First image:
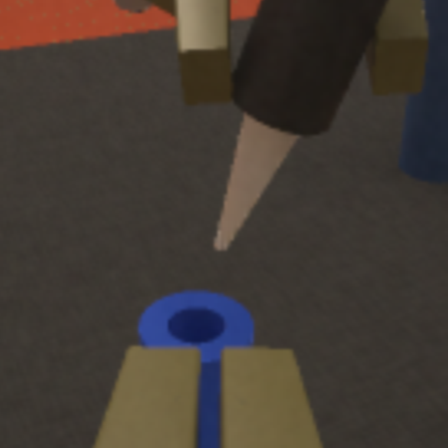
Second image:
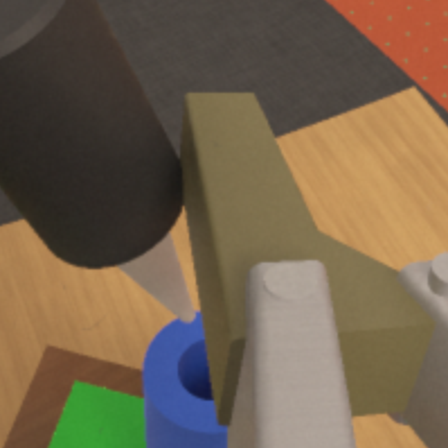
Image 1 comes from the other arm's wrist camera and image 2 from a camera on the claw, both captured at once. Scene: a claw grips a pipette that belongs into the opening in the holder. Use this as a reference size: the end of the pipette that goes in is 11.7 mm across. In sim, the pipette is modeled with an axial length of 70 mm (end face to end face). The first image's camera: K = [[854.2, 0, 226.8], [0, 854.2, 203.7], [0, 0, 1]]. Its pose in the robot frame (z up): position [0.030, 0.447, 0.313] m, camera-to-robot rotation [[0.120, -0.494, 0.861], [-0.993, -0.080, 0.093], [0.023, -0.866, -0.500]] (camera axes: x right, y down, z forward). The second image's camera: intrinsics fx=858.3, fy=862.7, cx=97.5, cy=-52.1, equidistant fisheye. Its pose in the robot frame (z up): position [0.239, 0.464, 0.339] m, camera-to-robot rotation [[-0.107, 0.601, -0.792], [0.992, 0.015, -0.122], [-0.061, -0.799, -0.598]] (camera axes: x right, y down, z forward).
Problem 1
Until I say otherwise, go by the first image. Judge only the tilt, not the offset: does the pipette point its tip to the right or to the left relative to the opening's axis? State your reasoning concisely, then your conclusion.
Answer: Tip at [220, 247]
50 mm back along its center line: [315, 19]
If it were straight, that would be at [225, 2]
The difference has a component of 90.4 px to the right
At about 5.79 px/mm, that's 90.4 / 5.79 = 15.6 mm
Its upper end leans asin(15.6 / 50) = 18° that way, so its tip points to the left
=> left

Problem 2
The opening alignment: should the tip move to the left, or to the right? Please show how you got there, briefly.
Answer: Tip at [220, 247], opening at [196, 325]
Gap along the axis ≈ 19.9 mm
Pushed straight in, it lands at [218, 326]
Its miss has a component of 22.2 px to the right
Scale that way ≈ 4.7 px/mm
Offset = 22.2 / 4.7 = 4.7 mm
=> left

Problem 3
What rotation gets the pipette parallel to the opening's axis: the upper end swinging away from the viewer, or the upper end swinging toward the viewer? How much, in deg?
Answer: 1° away
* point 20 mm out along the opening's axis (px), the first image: [196, 245]
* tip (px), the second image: [188, 316]
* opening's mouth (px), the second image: [213, 369]
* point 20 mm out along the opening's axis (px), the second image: [219, 315]
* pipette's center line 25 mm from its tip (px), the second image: [133, 233]
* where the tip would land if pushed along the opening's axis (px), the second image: [185, 370]
